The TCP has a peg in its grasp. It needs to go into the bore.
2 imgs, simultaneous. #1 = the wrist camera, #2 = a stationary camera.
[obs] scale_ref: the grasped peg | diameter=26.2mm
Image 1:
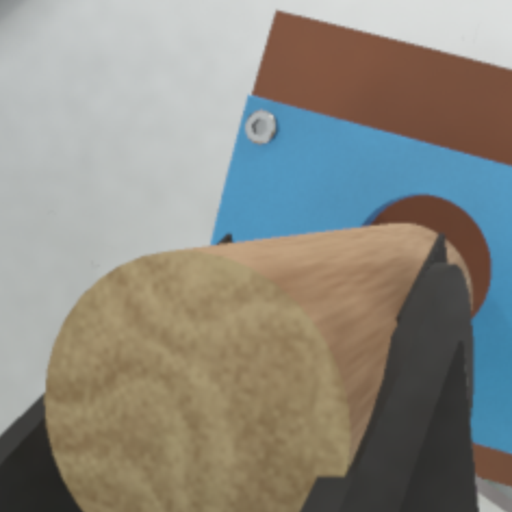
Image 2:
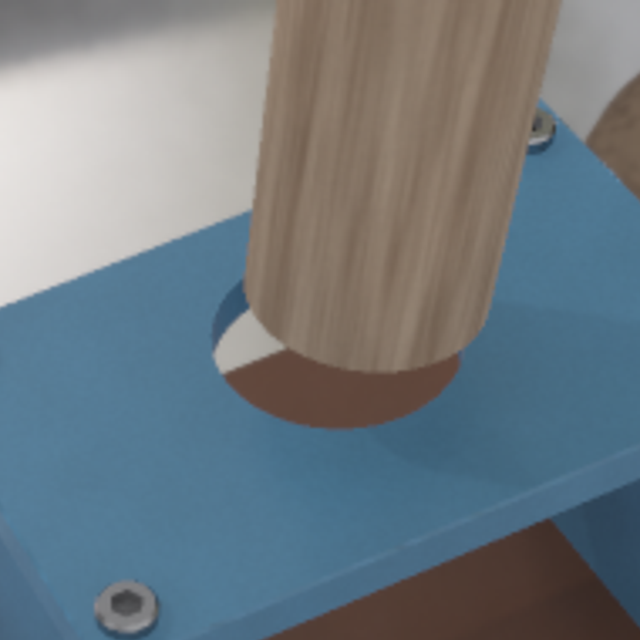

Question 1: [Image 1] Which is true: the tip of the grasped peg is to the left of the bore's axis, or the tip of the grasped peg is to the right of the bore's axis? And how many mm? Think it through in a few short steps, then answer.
Tip at x=401, y=295, bore at x=419, y=268
Gap along the axis ≈ 10.6 mm
Pushed straight in, it lands at x=415, y=291
Its miss has a component of 4.3 px to the left
Scale that way ≈ 5.04 px/mm
Offset = 4.3 / 5.04 = 0.9 mm
=> 0.9 mm left
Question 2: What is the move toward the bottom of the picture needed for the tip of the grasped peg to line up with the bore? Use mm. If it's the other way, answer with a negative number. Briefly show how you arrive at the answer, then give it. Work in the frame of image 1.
Tip at x=401, y=295, bore at x=419, y=268
Gap along the axis ≈ 10.6 mm
Pushed straight in, it lands at x=415, y=291
Its miss has a component of 23.1 px toward the bottom of the picture
Scale that way ≈ 5.24 px/mm
Offset = 23.1 / 5.24 = 4.4 mm
=> -4.4
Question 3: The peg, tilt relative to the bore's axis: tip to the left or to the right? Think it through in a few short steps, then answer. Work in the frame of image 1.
Tip at x=401, y=295
50 mm back along its center line: x=342, y=330
If it were straight, that would be at x=305, y=326
The difference has a component of 35.8 px to the right
At about 7.02 px/mm, that's 35.8 / 7.02 = 5.1 mm
Its back end leans asin(5.1 / 50) = 6° that way, so its tip points to the left
=> Left
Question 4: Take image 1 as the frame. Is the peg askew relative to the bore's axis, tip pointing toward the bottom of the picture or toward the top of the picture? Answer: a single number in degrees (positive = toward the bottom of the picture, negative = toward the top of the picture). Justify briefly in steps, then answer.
Tip at x=401, y=295
50 mm back along its center line: x=342, y=330
If it were straight, that would be at x=305, y=326
The difference has a component of 2.9 px toward the bottom of the picture
At about 7.53 px/mm, that's 2.9 / 7.53 = 0.4 mm
Its back end leans asin(0.4 / 50) = 0° that way
=> 0
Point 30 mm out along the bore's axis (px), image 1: x=375, y=278
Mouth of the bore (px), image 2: x=337, y=335
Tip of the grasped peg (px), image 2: x=366, y=288
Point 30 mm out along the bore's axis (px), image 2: x=352, y=118
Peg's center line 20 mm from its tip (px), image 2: x=394, y=130
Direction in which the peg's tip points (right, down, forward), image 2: [0.00, 0.60, 0.80]
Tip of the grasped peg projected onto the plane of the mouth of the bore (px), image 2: x=360, y=359
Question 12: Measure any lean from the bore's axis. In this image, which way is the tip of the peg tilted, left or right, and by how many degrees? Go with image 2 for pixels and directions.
Left, 4 degrees
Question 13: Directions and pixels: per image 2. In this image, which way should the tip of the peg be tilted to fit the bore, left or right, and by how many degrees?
Right, 4 degrees
